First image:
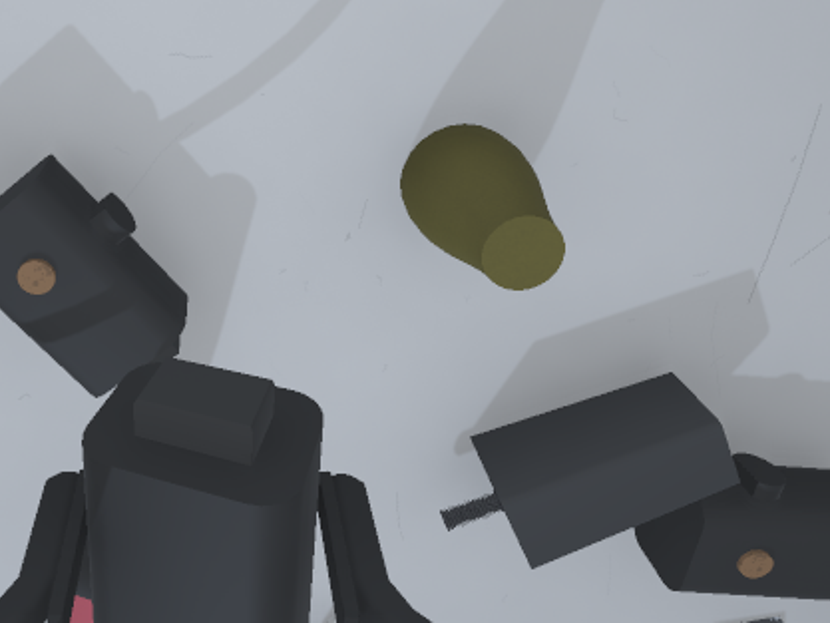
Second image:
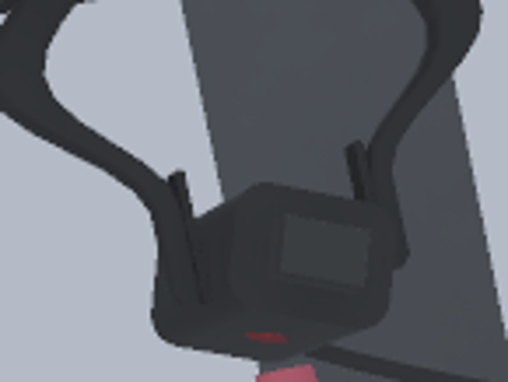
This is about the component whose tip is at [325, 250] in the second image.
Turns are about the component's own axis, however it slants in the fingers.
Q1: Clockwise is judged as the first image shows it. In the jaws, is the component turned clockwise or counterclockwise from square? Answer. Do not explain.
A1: Clockwise

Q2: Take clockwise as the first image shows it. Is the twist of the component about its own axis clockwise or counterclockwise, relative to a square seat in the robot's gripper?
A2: Clockwise

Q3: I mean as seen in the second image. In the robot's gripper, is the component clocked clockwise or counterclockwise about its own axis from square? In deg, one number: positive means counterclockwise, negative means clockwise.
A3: -20

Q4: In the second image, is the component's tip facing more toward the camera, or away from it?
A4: Toward
